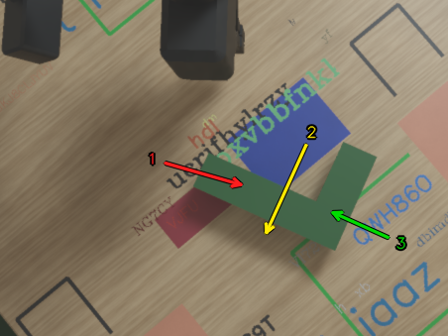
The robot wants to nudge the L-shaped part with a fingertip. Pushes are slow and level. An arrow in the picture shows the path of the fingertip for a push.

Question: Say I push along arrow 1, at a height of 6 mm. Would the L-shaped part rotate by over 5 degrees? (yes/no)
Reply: no
